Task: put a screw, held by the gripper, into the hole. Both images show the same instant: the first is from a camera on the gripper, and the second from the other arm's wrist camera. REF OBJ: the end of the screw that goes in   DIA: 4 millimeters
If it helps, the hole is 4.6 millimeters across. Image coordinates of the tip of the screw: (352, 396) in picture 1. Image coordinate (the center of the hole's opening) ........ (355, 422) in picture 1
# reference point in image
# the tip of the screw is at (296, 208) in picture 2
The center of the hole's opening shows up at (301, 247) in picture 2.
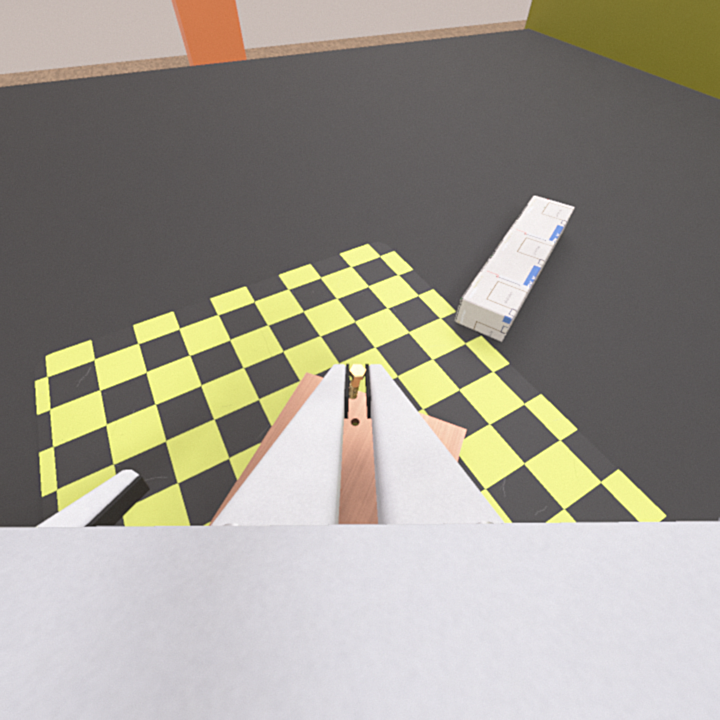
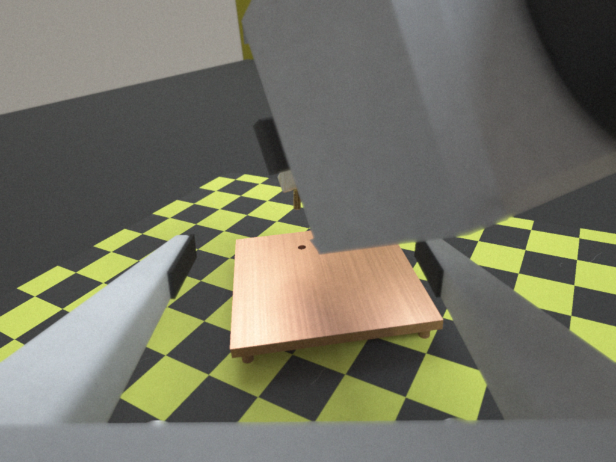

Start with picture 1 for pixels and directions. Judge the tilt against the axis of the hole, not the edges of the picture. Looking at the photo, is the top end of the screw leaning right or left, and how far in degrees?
Right, 7°
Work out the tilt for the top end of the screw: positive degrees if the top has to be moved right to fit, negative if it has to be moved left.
-7°
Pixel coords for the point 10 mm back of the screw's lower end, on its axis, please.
(355, 383)
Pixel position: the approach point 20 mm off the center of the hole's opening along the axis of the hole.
(354, 400)
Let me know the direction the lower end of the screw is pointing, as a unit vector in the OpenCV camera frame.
[-0.12, 0.60, 0.79]
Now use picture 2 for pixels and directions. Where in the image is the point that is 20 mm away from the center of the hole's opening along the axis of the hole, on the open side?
(298, 214)
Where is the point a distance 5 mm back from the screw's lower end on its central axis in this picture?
(297, 199)
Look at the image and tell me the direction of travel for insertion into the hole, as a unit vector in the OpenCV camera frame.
[0.07, 0.88, 0.48]
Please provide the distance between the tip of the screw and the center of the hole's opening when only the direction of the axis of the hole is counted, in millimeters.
24
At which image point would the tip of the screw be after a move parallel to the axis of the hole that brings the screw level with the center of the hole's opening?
(300, 247)
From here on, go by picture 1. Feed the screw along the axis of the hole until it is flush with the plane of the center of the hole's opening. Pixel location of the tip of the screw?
(353, 422)
